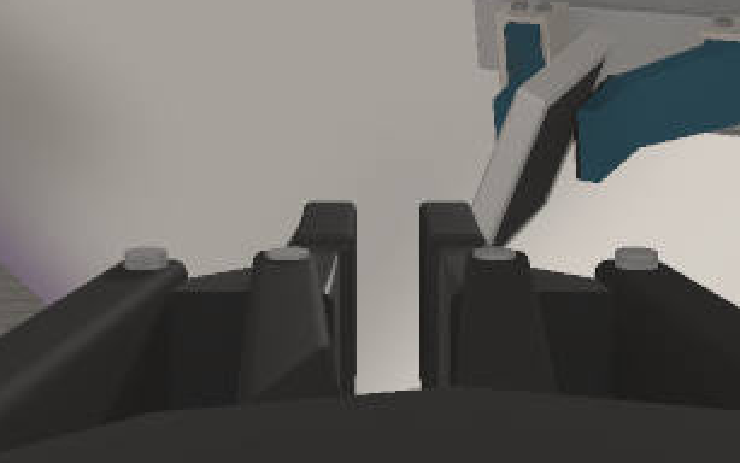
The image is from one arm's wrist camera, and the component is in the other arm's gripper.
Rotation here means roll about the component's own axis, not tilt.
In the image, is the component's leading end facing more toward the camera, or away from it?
Toward

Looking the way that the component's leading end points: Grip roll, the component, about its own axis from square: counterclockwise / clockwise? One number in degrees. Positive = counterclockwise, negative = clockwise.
25

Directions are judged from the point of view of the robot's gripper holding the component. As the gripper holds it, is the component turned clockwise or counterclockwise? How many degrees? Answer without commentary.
25° counterclockwise

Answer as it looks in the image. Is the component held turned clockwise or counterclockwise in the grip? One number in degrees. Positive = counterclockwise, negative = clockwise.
-25

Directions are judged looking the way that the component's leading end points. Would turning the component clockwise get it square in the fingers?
Yes
